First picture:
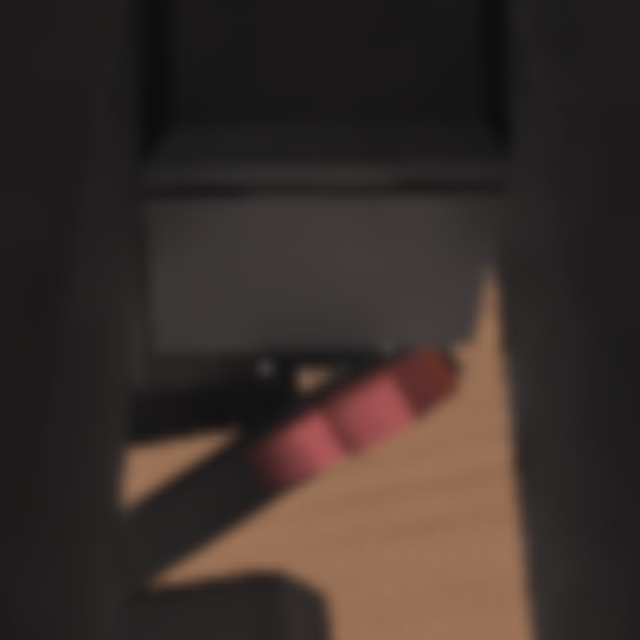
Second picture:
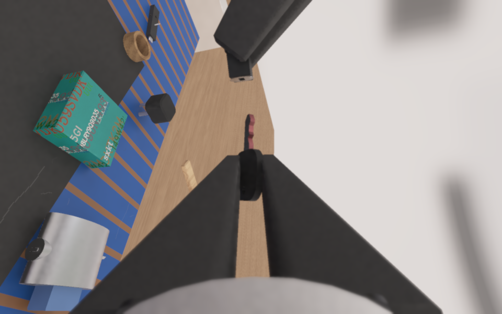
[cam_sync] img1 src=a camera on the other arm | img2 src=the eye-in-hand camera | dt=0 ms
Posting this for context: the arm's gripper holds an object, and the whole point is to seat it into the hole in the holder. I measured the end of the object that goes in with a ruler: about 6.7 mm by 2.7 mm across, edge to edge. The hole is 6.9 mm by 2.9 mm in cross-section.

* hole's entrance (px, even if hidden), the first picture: (311, 241)
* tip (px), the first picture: (417, 388)
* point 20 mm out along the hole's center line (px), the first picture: (302, 369)
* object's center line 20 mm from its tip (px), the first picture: (303, 444)
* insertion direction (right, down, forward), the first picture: [0.03, -0.43, -0.90]
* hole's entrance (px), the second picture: (241, 79)
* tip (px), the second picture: (250, 114)
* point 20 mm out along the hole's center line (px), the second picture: (246, 117)
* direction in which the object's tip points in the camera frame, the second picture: [0.04, -0.99, 0.16]
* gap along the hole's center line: 18.3 mm
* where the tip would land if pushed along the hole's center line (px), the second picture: (246, 80)
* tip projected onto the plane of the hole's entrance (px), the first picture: (438, 273)
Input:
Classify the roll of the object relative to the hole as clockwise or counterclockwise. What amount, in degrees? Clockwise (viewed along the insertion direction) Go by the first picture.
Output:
34° clockwise
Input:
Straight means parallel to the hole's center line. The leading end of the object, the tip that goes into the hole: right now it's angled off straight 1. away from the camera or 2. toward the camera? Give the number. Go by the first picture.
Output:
2
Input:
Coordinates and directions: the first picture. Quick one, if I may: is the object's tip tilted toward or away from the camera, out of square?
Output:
Toward
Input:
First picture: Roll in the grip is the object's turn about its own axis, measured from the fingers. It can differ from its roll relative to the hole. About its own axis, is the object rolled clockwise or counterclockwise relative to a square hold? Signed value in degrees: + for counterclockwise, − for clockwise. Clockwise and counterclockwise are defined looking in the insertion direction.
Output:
-28
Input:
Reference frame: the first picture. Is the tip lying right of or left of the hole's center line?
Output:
right
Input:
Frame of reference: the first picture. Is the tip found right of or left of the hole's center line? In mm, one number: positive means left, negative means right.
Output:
-6.1
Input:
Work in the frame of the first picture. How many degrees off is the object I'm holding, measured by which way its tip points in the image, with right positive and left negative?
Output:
17°
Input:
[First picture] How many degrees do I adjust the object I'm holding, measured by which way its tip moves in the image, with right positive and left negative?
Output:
-17°
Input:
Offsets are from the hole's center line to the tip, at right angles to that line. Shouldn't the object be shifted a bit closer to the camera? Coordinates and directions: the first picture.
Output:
No
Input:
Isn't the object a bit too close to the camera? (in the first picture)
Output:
Yes
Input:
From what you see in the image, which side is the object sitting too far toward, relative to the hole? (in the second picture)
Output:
The right
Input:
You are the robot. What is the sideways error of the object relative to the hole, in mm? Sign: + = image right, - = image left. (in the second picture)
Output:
+2.3 mm
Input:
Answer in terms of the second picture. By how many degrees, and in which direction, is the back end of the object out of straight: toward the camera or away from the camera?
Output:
15°, toward the camera
